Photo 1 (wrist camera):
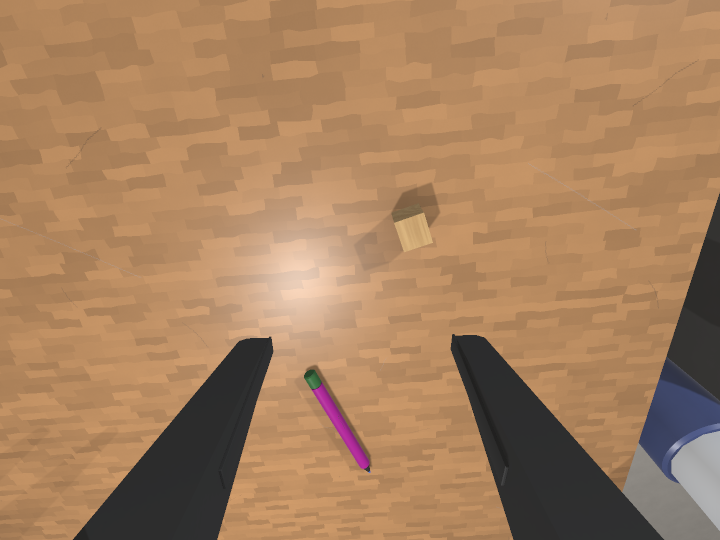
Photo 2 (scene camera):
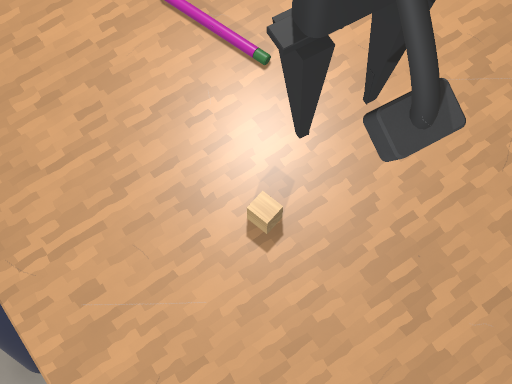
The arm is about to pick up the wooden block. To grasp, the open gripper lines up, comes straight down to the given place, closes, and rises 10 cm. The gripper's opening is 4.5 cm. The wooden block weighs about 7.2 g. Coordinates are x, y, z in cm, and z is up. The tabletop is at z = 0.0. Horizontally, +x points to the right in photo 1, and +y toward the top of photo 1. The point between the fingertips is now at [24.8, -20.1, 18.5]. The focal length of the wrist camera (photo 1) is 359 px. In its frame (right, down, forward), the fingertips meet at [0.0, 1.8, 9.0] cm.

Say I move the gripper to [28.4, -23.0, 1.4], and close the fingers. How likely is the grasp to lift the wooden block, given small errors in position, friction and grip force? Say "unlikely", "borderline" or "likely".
likely

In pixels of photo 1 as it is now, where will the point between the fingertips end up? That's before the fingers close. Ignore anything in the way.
[409, 231]

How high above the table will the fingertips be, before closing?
1.4 cm

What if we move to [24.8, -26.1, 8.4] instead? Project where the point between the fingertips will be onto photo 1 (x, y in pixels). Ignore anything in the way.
[360, 322]

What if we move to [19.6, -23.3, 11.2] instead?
[249, 305]

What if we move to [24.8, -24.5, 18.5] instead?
[361, 462]

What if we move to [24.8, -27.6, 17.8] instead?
[361, 501]

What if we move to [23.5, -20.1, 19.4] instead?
[304, 366]

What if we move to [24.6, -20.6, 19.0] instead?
[352, 374]

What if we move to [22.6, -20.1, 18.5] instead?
[272, 343]
